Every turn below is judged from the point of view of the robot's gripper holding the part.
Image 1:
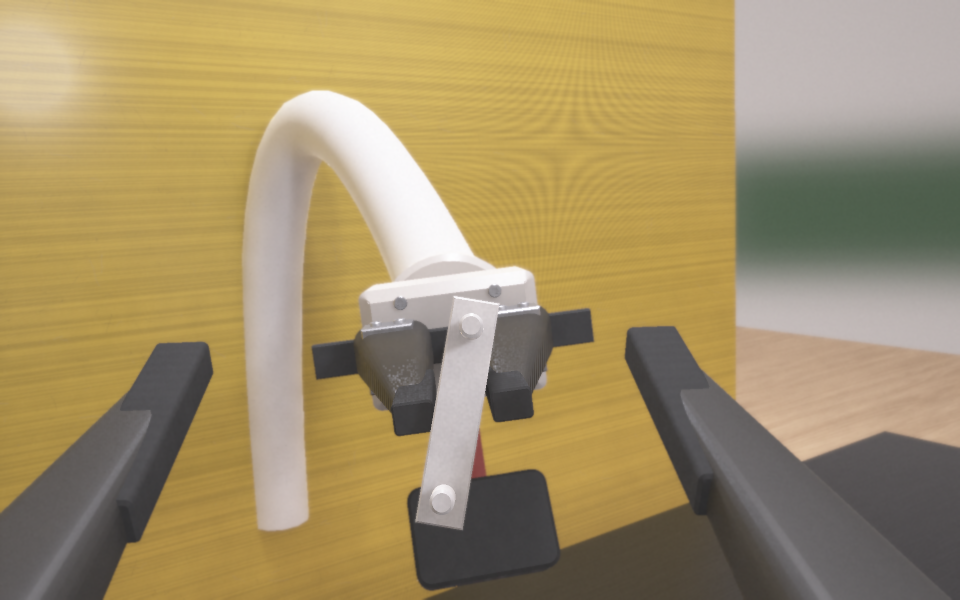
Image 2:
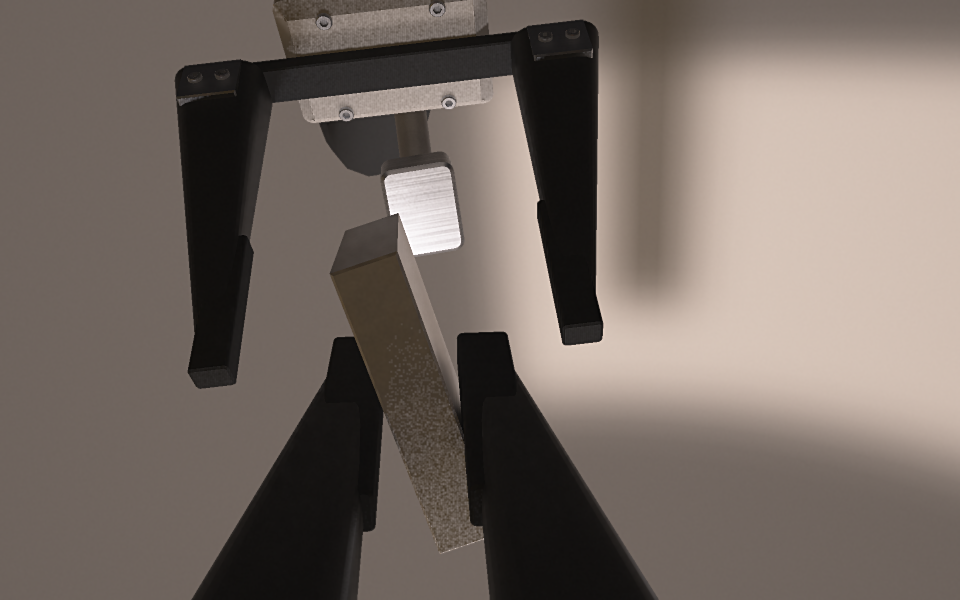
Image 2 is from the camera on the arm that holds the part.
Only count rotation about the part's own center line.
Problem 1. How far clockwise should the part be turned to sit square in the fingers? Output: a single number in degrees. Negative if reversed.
17
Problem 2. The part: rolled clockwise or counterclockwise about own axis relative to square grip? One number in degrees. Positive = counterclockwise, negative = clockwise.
17
